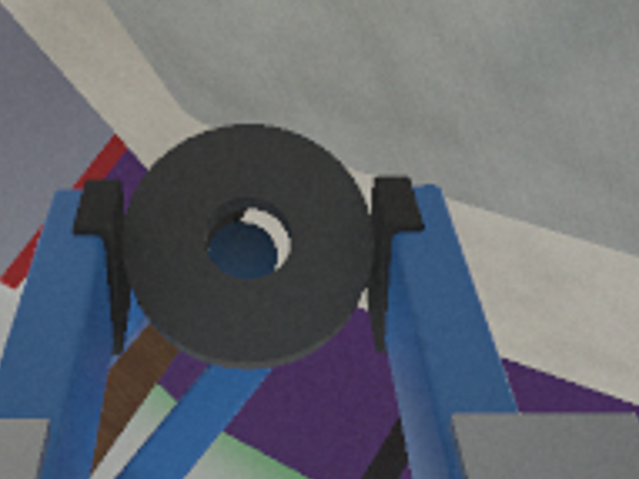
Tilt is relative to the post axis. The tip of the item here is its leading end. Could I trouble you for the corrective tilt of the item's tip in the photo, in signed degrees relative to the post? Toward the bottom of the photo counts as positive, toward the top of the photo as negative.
-10°
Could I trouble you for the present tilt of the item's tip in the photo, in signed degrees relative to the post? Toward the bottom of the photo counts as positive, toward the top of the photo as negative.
+10°
